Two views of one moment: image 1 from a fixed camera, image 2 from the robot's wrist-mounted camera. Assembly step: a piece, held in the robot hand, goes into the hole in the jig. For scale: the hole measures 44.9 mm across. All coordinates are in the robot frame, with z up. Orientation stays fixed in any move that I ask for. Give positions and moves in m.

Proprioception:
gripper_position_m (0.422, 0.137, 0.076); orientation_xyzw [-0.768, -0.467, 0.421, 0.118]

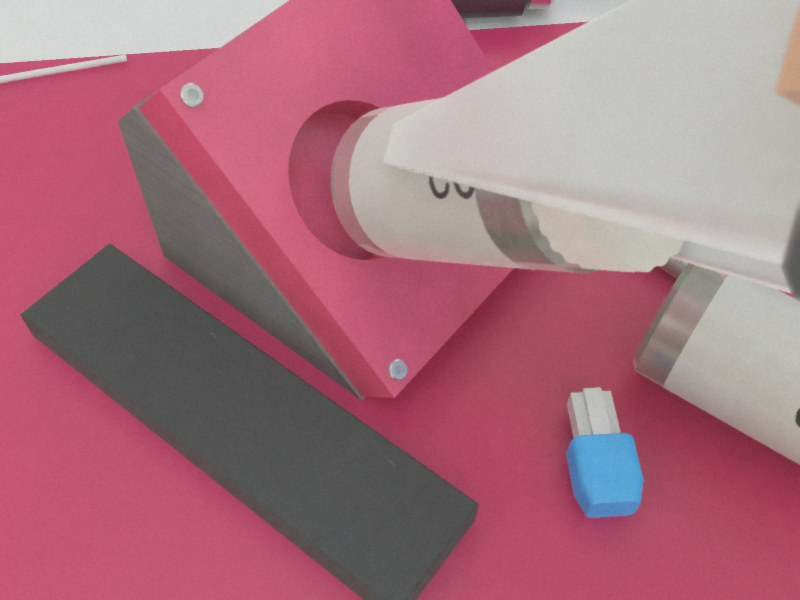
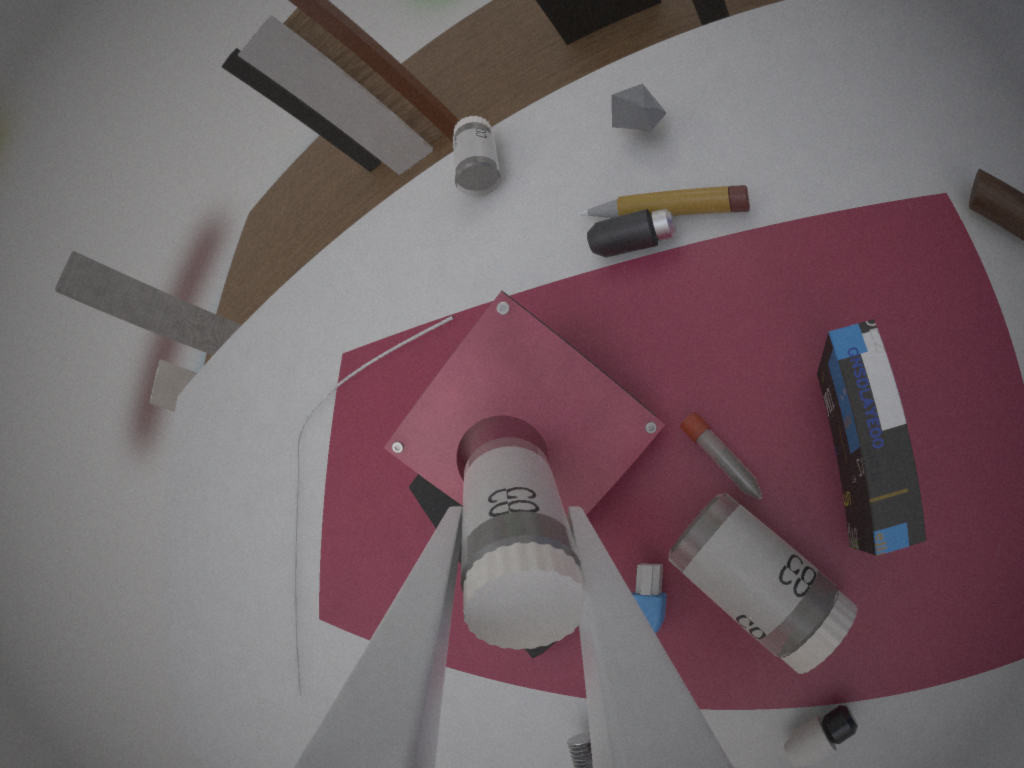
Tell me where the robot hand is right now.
(0.422, 0.137, 0.076)
